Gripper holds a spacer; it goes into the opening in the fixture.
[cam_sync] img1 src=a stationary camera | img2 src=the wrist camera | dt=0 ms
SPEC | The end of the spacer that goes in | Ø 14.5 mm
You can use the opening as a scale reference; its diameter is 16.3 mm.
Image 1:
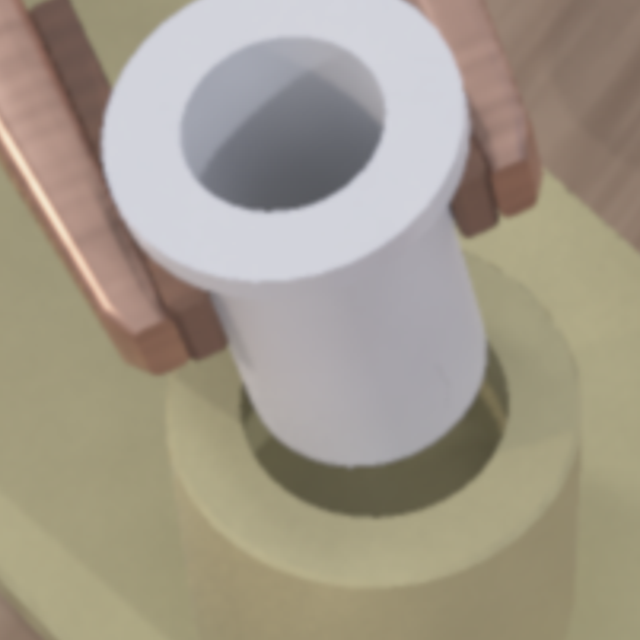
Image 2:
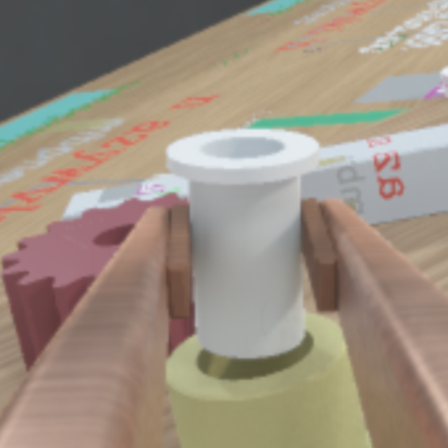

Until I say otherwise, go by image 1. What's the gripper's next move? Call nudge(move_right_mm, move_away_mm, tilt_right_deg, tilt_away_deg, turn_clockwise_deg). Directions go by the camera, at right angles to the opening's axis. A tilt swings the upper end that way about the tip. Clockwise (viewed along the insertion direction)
nudge(0.4, -1.2, 9, 3, 0)

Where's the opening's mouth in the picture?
[374, 402]

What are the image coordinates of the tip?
[366, 358]

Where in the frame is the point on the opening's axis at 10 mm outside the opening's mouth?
[370, 310]

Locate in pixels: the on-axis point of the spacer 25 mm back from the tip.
[285, 131]

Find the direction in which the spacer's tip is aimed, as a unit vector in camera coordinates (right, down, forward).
[0.10, 0.47, 0.88]

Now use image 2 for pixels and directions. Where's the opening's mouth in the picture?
[254, 350]

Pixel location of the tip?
[250, 334]

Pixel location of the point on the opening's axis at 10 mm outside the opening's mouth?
[240, 282]

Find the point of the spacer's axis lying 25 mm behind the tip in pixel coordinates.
[242, 153]

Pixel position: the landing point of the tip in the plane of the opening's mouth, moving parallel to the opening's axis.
[254, 354]

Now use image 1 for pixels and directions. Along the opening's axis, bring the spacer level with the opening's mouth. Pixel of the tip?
[367, 385]

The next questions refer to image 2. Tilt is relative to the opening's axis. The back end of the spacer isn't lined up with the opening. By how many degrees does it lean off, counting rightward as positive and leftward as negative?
+9°
